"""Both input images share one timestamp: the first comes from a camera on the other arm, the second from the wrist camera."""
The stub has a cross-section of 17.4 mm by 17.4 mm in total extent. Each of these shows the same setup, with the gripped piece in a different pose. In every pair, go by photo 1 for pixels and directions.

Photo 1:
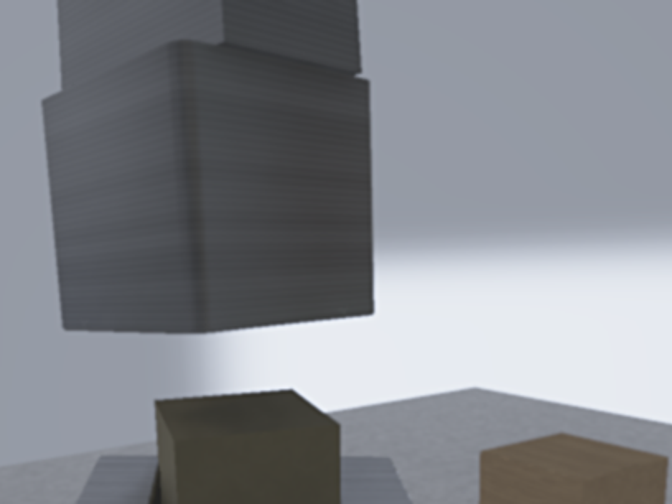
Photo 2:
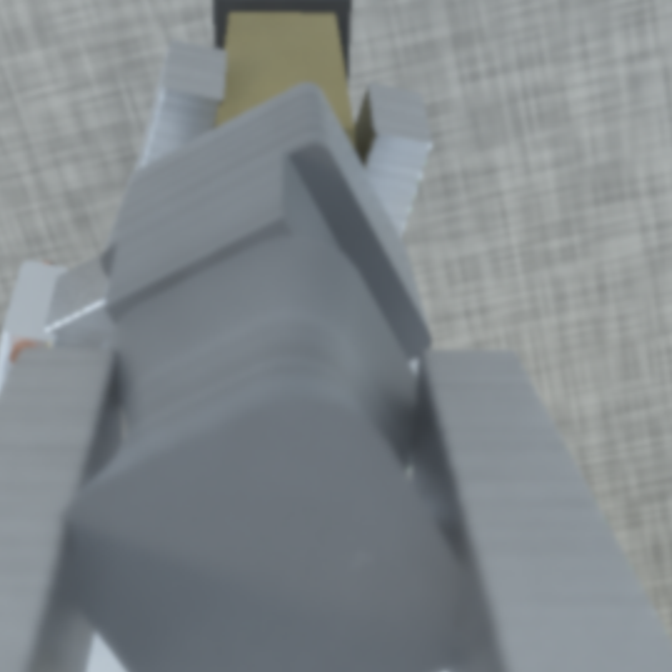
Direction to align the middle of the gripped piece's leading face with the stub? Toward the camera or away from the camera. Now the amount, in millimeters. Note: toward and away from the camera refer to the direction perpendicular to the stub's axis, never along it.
Toward, 0.9 mm

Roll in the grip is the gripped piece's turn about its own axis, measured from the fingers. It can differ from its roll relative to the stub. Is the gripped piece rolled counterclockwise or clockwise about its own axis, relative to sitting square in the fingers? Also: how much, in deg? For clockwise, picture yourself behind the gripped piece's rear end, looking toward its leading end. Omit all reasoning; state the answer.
Counterclockwise, 29°

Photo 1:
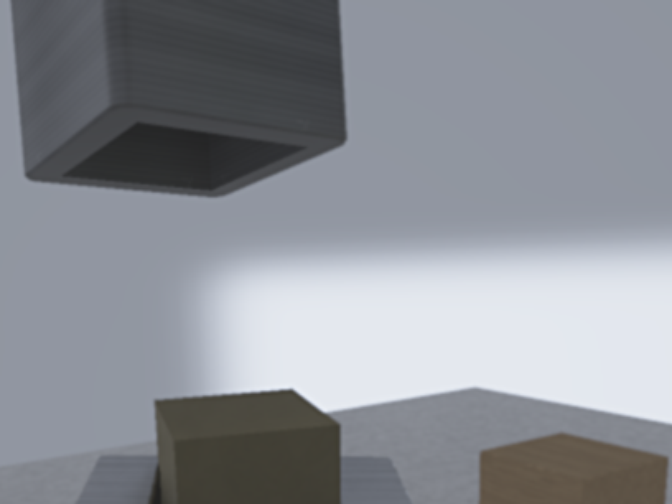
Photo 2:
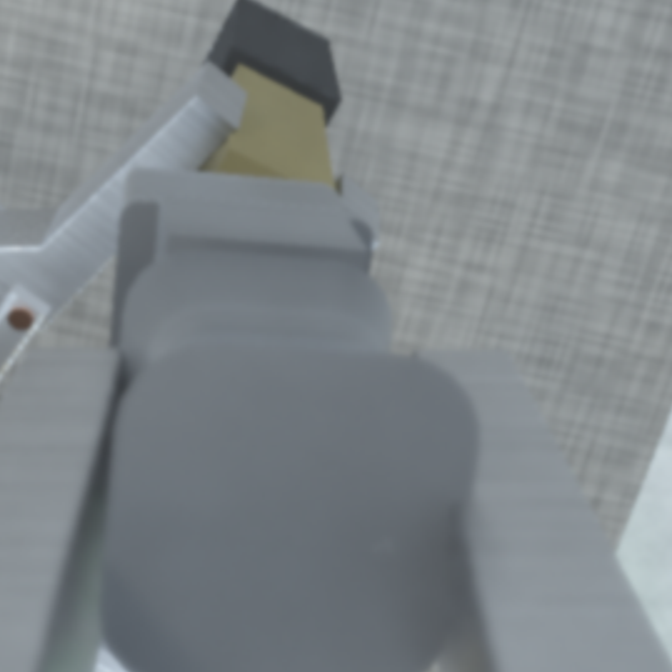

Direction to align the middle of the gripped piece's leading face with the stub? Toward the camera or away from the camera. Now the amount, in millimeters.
Toward, 0.7 mm

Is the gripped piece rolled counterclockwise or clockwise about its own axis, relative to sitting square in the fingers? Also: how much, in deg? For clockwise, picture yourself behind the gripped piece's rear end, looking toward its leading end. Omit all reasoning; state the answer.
Clockwise, 6°

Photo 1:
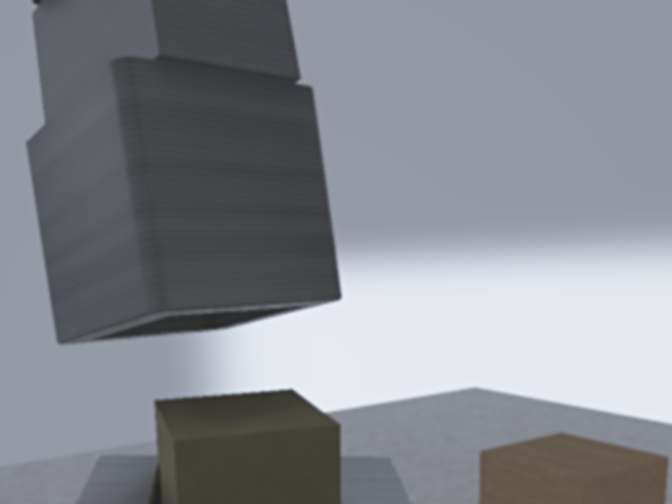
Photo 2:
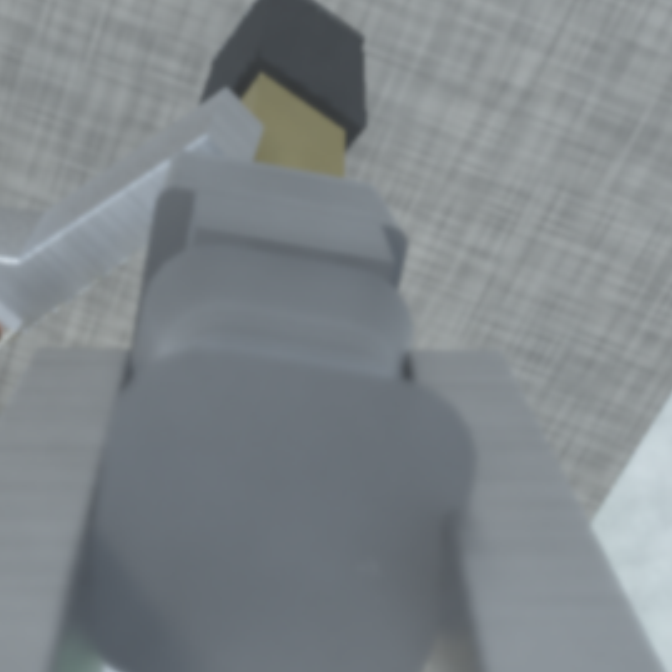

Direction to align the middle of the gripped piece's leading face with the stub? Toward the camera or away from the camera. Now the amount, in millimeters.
Toward, 6.6 mm

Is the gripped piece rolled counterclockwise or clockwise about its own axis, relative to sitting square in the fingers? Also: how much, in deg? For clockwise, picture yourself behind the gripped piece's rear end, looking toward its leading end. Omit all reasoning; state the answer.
Clockwise, 11°

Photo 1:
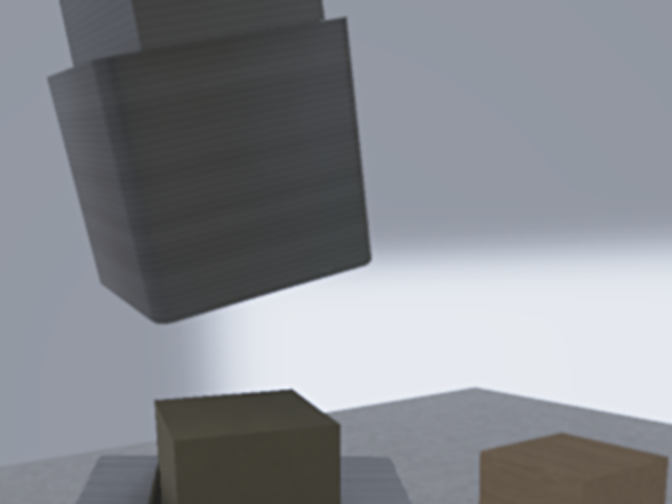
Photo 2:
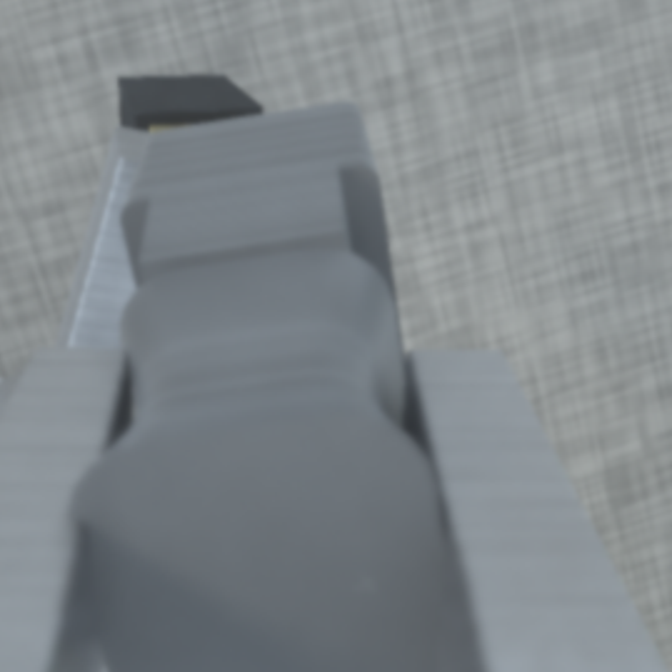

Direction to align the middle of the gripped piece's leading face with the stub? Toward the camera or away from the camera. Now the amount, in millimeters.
Toward, 7.6 mm

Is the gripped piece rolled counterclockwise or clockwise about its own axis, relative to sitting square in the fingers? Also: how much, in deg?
Counterclockwise, 10°
